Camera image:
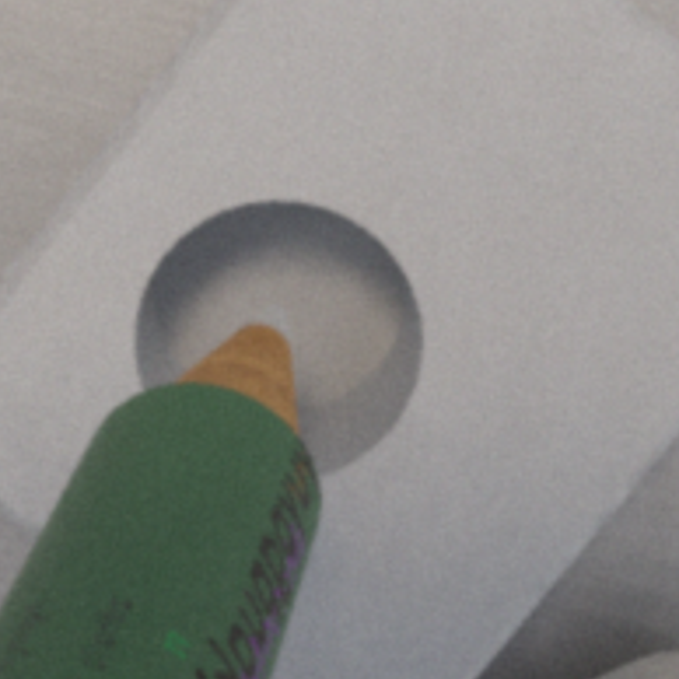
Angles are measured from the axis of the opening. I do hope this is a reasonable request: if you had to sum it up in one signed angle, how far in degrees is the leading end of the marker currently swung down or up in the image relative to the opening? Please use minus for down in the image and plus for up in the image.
+12°
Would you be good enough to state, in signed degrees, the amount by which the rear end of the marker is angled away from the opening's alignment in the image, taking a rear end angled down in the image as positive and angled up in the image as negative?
+12°
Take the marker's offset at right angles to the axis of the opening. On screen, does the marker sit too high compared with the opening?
Yes
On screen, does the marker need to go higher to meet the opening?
No
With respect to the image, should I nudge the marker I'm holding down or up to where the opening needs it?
down
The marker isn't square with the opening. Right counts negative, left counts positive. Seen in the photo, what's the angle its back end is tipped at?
10°
